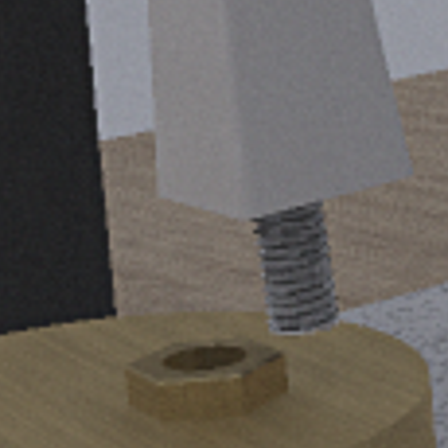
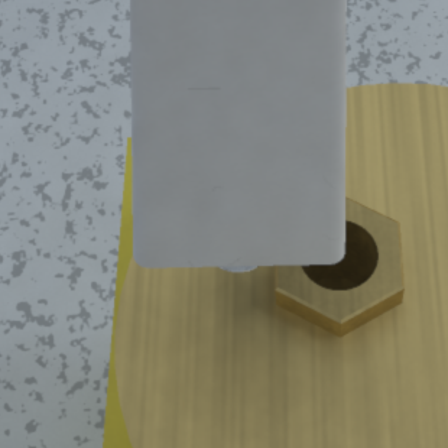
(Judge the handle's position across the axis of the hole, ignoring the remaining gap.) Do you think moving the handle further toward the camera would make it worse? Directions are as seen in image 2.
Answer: No
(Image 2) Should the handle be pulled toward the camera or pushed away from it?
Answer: pulled
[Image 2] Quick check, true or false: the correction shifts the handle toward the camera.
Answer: True
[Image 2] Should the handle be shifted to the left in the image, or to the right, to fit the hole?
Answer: It should be shifted to the right.
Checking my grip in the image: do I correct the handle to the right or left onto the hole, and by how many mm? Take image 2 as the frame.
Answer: Right, 14 mm
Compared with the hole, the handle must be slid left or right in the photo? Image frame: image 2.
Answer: Right
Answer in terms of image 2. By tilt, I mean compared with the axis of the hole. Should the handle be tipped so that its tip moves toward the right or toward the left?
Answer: Its tip should move toward the right.
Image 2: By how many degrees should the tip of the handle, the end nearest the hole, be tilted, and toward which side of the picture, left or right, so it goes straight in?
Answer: 3° to the right
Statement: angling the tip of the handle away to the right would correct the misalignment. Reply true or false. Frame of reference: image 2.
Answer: true
